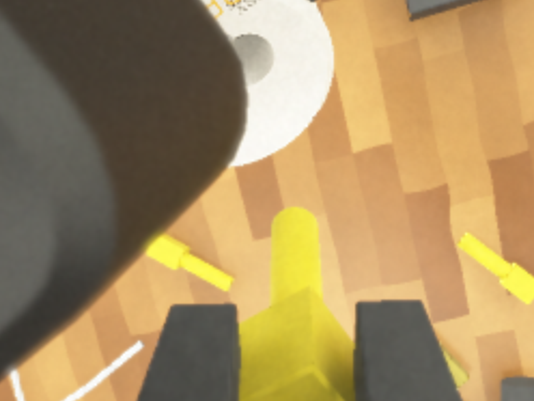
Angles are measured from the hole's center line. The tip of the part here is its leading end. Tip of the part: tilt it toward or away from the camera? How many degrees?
Toward, 23°
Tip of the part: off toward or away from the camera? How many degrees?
Away, 23°
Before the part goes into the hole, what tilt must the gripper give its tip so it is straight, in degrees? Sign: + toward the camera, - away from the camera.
+23°
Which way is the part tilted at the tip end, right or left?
Right
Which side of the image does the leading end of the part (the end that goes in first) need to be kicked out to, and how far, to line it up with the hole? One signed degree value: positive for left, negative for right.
9°
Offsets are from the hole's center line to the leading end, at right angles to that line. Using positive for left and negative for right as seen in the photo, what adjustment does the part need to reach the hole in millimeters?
-2 mm
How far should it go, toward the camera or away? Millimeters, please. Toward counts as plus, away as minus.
+6 mm
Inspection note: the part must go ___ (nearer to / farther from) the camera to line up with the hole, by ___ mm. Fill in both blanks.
Nearer to, 6 mm
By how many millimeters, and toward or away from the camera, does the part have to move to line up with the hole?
6 mm toward the camera.
